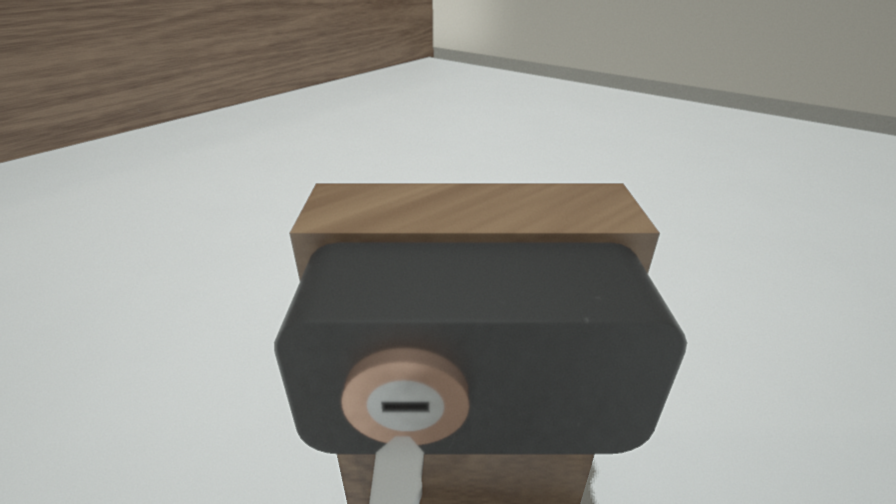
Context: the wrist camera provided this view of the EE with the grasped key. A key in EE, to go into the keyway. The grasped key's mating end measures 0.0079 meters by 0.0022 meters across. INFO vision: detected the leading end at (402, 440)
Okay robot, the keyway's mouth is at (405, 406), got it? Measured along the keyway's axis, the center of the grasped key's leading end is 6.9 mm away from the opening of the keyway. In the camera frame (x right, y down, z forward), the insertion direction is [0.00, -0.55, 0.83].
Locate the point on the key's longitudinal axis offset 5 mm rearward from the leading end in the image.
(400, 468)
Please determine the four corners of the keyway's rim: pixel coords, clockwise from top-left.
(380, 401), (429, 401), (429, 412), (382, 412)
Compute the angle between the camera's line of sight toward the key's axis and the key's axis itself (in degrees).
55 deg
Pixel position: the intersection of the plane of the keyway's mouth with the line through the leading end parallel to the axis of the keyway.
(405, 406)
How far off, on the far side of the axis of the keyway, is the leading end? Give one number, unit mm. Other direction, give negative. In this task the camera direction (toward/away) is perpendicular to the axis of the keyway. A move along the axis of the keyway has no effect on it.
0
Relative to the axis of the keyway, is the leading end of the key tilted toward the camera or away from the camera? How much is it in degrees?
0 deg
